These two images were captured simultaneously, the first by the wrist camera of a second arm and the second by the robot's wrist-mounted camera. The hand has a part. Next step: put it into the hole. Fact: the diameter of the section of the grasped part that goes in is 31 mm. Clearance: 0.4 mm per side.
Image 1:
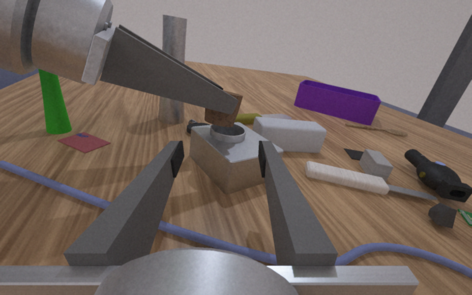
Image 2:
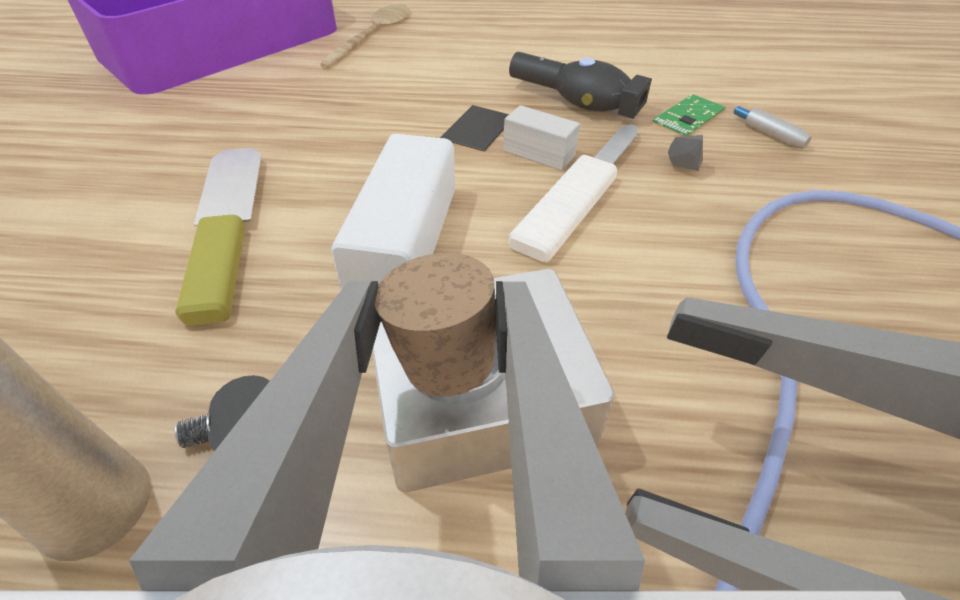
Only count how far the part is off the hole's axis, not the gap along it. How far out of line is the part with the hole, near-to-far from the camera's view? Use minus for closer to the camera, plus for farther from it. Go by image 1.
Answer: -2.0 mm
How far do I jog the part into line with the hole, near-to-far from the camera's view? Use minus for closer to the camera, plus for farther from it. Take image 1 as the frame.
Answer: +2.0 mm
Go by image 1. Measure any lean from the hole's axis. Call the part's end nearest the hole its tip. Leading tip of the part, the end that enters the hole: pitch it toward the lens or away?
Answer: Away
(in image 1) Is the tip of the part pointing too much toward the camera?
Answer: Yes
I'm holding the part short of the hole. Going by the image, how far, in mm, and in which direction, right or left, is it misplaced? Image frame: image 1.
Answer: 9.6 mm, left
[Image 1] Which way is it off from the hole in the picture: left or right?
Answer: Left
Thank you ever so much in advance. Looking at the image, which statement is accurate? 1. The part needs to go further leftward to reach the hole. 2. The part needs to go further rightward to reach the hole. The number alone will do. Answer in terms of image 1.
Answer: 2
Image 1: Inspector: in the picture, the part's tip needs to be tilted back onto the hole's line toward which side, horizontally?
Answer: Right
